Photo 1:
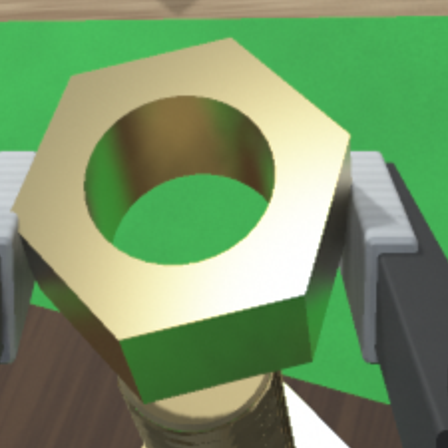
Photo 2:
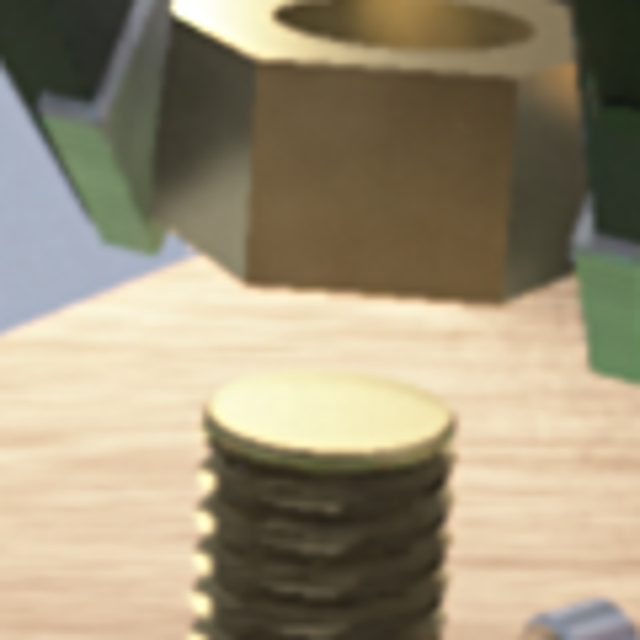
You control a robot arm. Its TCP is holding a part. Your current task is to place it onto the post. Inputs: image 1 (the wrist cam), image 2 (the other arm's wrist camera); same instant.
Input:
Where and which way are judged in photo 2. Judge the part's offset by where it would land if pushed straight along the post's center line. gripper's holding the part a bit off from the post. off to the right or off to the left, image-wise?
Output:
to the right
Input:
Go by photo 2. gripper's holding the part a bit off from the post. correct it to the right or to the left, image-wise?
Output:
to the left
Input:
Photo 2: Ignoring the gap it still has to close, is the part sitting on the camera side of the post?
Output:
No
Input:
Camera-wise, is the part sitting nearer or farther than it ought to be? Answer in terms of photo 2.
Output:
farther
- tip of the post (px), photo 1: (193, 348)
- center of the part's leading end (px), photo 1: (197, 251)
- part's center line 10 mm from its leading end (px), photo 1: (187, 209)
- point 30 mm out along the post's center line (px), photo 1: (155, 227)
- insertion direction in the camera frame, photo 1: [0.13, 0.64, 0.76]
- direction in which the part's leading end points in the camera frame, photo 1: [0.12, 0.64, 0.76]
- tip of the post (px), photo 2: (331, 408)
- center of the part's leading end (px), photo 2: (389, 238)
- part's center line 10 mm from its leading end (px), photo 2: (397, 111)
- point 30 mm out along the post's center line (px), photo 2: (352, 18)
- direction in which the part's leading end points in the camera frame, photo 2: [-0.07, 0.99, 0.14]
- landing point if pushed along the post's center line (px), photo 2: (380, 387)
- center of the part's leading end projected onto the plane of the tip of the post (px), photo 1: (210, 296)
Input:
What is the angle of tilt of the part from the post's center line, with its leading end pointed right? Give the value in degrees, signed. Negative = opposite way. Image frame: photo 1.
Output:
-1
